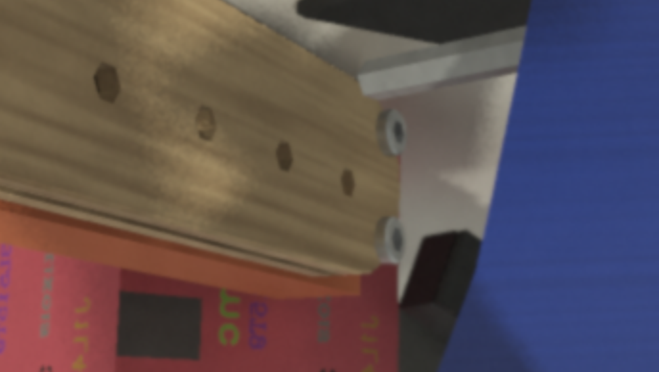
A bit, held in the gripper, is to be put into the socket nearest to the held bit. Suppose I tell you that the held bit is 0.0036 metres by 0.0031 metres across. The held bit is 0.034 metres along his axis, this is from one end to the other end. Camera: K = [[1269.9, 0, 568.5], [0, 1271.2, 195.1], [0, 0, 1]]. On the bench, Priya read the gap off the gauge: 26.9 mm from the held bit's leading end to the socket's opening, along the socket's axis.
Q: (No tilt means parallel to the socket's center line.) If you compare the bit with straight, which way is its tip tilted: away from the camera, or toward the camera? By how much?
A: Away from the camera, 18.1 degrees

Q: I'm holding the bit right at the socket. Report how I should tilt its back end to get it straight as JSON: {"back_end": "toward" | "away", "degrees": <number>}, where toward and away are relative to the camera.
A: {"back_end": "away", "degrees": 18.1}

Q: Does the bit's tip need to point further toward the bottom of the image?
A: No

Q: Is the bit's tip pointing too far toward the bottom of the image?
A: Yes
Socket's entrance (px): (107, 82)
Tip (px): (369, 80)
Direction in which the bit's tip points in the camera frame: [-0.81, 0.10, 0.57]
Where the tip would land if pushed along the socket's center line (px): (107, 108)
